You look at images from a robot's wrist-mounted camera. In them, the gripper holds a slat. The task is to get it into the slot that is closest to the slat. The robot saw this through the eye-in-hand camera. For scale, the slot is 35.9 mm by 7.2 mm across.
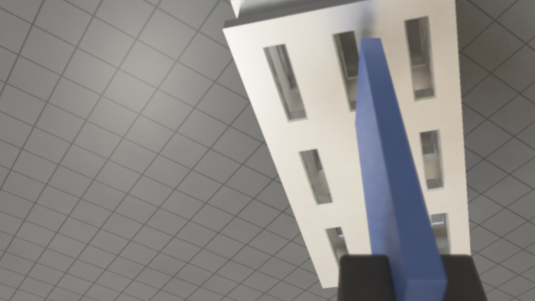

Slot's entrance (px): [352, 73]
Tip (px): [367, 82]
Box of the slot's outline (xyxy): [333, 31, 369, 110]
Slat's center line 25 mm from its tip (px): [374, 123]
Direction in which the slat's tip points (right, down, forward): [0.02, -0.50, 0.86]
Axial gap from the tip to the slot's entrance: 9 mm
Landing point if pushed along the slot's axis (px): [364, 67]
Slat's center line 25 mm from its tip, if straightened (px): [374, 131]

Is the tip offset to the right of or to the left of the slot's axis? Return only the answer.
Right

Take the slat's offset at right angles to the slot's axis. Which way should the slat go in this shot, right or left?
It should go left.

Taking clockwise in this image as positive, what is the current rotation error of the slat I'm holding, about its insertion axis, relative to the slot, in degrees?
+13°

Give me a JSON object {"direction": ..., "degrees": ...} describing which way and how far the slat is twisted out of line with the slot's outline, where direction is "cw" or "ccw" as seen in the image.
{"direction": "cw", "degrees": 13}

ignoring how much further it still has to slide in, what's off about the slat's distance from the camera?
it's too close

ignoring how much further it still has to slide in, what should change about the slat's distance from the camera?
make it farther

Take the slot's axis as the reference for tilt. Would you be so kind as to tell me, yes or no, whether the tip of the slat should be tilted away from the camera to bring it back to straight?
No

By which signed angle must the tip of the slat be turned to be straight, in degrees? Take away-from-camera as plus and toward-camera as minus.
-7°
